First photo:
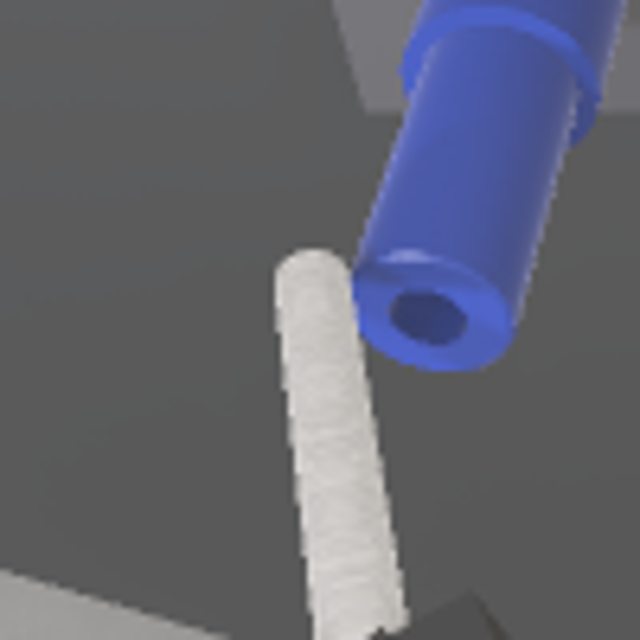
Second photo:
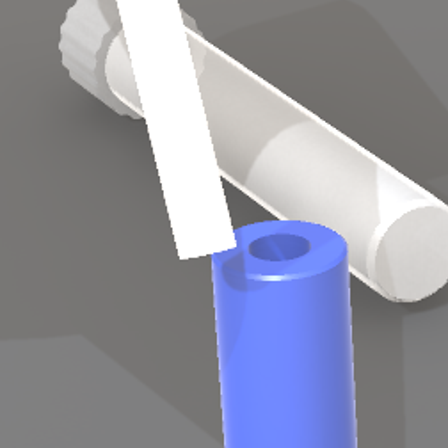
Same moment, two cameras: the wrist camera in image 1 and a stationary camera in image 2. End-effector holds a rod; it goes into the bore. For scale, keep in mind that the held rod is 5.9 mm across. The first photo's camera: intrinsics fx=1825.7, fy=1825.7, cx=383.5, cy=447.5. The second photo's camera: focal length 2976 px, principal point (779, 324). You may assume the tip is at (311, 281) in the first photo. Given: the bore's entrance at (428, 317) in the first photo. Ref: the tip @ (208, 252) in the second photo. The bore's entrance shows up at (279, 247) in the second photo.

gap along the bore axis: 3.5 mm
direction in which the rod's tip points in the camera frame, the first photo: [-0.11, -0.65, 0.75]
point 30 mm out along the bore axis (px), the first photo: (332, 627)
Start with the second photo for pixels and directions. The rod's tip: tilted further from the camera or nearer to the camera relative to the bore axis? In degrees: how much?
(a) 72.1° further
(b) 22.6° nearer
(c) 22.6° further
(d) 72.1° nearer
b
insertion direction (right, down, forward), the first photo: [0.24, -0.78, 0.57]
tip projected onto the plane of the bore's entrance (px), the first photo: (323, 249)
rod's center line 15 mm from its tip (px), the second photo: (173, 109)
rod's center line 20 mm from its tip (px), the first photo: (335, 445)
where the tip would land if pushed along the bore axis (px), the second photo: (210, 283)
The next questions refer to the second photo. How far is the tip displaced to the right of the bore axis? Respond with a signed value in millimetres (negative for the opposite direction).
-7.3
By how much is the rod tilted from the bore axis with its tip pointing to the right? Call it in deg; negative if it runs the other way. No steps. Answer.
9.7
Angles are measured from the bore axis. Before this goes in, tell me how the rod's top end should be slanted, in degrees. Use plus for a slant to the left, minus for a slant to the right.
-9.7°
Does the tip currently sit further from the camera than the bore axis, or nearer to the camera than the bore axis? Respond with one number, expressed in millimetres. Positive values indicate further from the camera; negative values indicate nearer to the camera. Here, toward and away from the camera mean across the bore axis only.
-7.6
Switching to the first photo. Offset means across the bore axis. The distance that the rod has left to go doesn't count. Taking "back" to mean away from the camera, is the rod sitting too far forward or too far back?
too far forward
